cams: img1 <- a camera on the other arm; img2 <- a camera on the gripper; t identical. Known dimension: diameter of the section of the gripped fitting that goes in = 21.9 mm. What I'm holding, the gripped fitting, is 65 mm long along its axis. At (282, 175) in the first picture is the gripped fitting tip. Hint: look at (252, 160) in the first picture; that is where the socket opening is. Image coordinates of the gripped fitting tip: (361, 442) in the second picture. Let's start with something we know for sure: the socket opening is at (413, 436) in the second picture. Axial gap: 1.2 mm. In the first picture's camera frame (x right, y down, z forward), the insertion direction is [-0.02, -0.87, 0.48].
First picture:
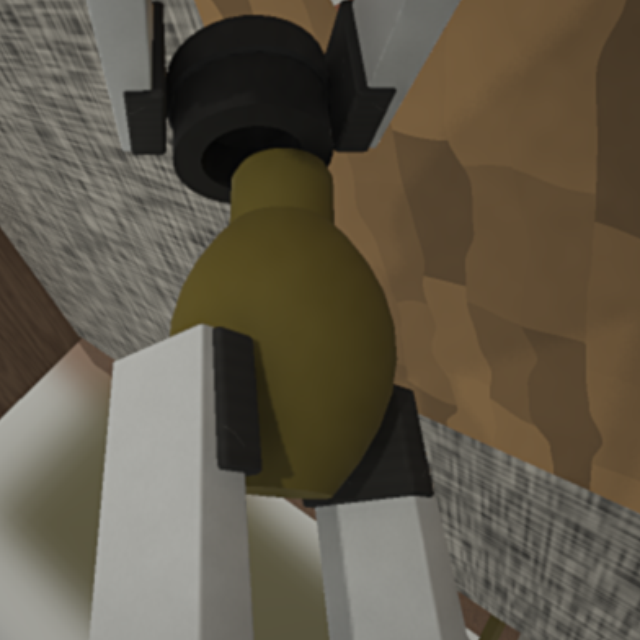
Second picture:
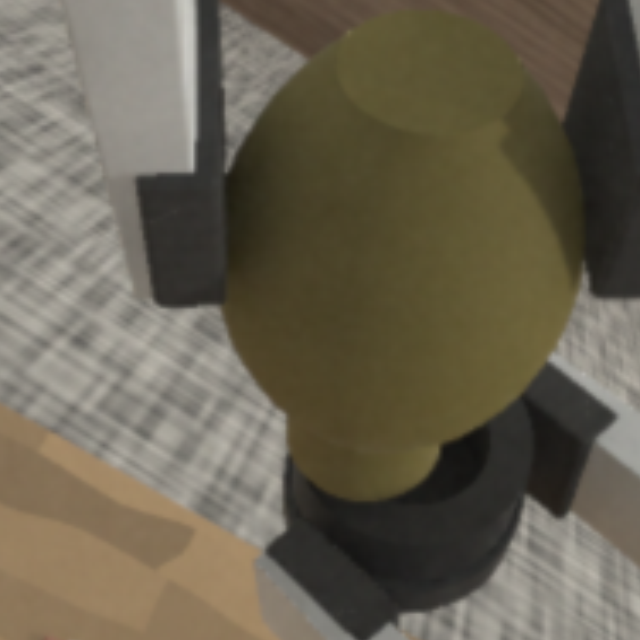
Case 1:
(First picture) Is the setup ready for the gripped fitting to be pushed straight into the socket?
No. Tilt the gripped fitting's tail end 5.9 degrees to the right, pivoting on its tip. Move the gripped fitting 6.1 mm to the left and 5.0 mm toward the viewer. Then slide it straight in.
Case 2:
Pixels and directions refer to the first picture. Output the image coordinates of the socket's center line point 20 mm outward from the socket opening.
(259, 240)
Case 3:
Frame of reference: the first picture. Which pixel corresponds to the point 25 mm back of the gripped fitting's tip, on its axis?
(280, 278)
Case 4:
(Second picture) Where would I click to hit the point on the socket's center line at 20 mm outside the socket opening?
(429, 362)
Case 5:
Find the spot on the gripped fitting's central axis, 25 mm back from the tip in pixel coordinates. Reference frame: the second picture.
(381, 331)
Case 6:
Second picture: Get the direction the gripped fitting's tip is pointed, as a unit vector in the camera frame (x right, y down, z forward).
[-0.04, 0.52, 0.85]
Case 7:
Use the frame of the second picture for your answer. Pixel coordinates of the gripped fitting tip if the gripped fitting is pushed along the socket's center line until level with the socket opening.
(360, 446)
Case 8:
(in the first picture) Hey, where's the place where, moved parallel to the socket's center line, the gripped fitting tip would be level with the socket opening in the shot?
(281, 170)
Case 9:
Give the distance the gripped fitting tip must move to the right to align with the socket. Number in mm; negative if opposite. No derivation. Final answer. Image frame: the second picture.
7.2
